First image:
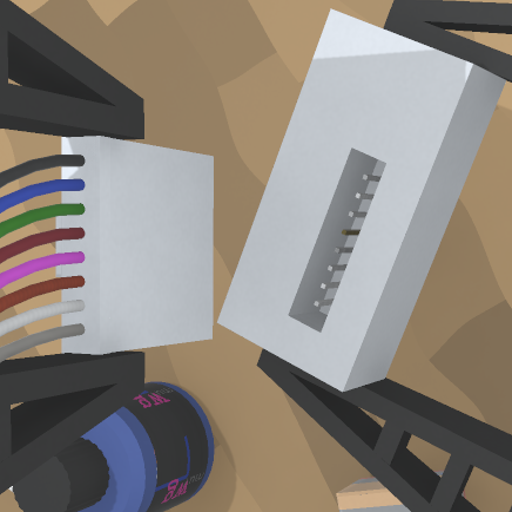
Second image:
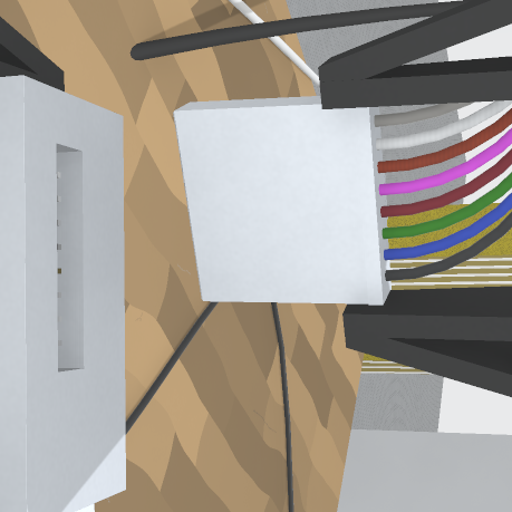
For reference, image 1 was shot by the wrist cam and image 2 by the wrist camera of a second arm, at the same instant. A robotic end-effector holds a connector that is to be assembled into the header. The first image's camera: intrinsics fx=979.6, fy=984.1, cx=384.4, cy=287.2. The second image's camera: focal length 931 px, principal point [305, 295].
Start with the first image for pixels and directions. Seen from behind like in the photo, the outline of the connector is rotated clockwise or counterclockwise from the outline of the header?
counterclockwise

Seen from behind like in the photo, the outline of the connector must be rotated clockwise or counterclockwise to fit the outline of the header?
clockwise

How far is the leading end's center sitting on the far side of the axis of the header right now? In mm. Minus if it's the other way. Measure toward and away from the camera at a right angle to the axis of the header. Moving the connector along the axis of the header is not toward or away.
18.0

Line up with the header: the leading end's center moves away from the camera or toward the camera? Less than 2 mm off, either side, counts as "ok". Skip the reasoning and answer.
toward

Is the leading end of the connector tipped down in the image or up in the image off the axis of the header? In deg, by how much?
down, 1°

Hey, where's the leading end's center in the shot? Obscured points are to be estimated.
[198, 247]

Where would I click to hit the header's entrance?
[336, 241]

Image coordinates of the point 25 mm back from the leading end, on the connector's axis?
[87, 245]

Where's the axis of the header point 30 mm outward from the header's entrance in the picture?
[226, 241]

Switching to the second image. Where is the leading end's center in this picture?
[194, 203]

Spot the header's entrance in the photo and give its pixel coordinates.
[70, 258]

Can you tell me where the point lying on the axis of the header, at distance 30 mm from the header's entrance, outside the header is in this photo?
[302, 253]

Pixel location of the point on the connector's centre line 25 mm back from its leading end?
[371, 201]

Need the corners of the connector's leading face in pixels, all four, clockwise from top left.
[171, 111], [187, 102], [214, 286], [201, 301]

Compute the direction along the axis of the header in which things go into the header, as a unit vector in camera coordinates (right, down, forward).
[-0.96, 0.01, 0.27]

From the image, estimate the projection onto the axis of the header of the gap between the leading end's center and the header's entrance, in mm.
9.9 mm

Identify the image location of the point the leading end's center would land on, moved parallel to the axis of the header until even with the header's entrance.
[129, 206]

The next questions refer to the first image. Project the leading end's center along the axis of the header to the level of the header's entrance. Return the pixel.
[234, 247]
